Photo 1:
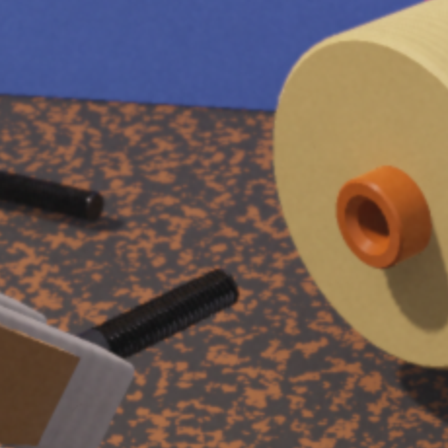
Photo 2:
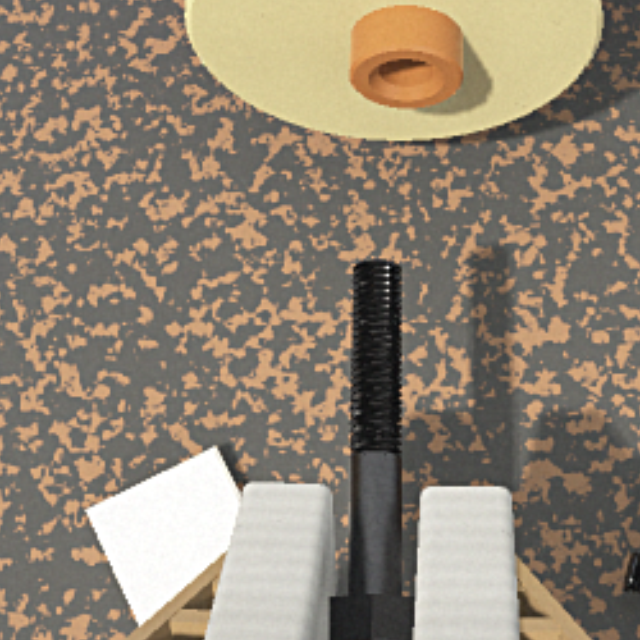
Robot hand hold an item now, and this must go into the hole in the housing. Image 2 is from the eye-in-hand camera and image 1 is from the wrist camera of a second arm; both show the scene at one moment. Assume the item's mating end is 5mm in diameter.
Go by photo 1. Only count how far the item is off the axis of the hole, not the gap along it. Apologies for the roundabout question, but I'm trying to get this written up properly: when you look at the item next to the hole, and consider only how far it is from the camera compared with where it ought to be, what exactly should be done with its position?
Move it closer to the camera
